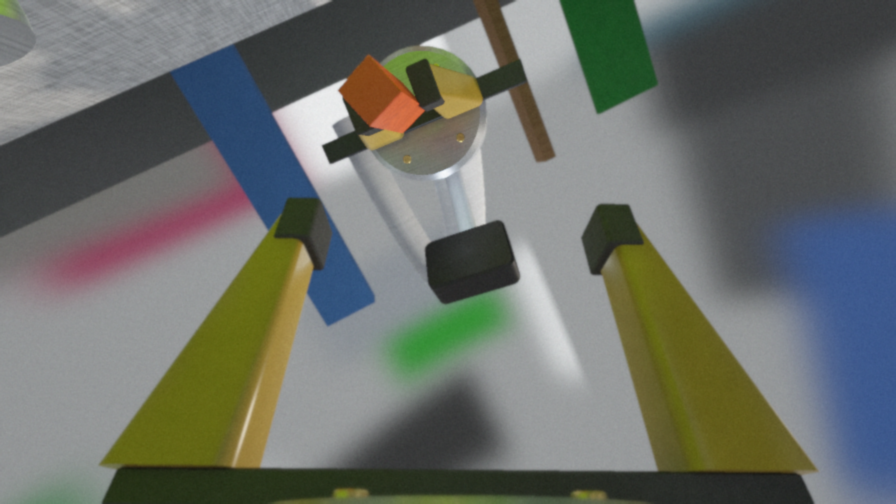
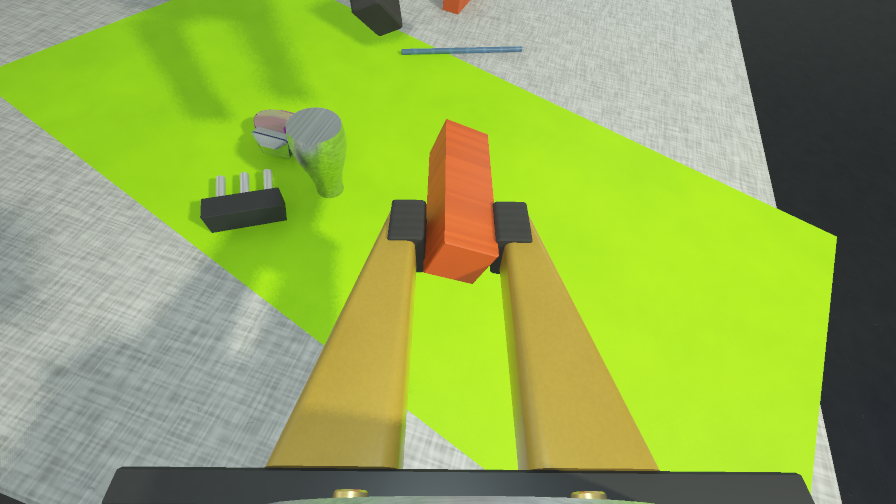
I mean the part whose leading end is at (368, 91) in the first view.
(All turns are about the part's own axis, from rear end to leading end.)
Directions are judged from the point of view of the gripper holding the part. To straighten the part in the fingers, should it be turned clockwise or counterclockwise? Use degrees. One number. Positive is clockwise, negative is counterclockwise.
-22.0
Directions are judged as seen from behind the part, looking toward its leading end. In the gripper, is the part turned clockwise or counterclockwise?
clockwise
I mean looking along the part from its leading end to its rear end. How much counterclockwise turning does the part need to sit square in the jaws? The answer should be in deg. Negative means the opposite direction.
-22.0
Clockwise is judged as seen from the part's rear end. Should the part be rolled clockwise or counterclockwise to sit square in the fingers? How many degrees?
counterclockwise, 22.0 degrees
